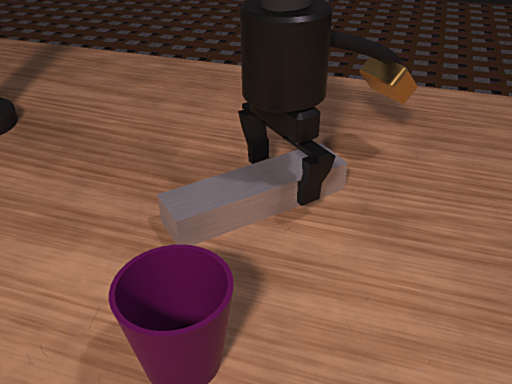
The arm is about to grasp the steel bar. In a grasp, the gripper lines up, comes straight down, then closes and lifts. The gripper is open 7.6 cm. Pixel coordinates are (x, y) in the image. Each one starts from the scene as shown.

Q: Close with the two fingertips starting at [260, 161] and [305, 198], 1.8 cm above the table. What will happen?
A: It swings in the fingers, since they grip too far from its center of mass.

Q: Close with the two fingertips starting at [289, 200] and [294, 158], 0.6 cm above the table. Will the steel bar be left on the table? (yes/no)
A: yes
